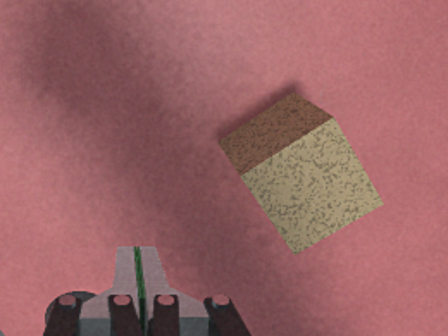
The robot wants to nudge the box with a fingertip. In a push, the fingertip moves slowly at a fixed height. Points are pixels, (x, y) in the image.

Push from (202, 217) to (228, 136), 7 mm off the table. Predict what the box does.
It slides, and turns clockwise by about 35° (seen from above).
